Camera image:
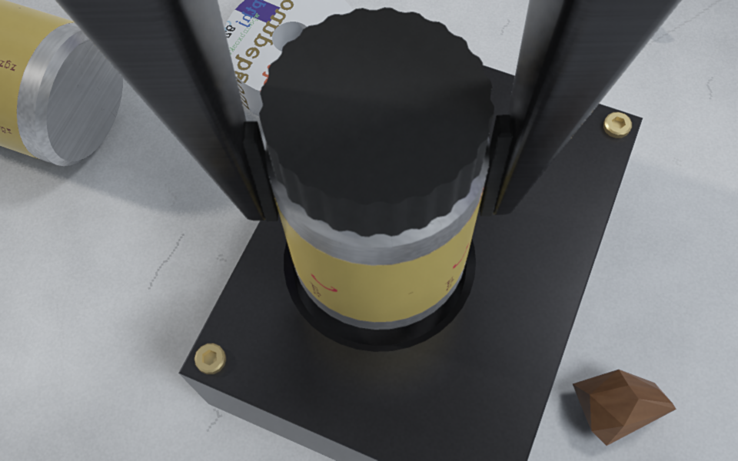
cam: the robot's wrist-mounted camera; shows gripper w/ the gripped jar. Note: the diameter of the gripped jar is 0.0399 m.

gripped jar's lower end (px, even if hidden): (379, 249)
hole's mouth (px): (379, 258)
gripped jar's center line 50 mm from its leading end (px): (377, 137)
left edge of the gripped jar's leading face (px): (302, 251)
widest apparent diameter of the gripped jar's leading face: 154 px
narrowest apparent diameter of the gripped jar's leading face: 141 px
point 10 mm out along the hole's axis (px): (378, 241)
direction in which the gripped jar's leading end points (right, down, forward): [0.02, 0.41, 0.91]
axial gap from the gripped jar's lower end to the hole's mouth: 3.4 mm
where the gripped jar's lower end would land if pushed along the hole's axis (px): (379, 255)
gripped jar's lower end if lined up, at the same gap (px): (379, 252)

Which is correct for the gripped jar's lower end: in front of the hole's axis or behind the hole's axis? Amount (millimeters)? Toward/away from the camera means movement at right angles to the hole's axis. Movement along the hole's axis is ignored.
behind, 0.7 mm

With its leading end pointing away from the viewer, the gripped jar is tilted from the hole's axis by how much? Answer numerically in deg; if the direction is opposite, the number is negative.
0
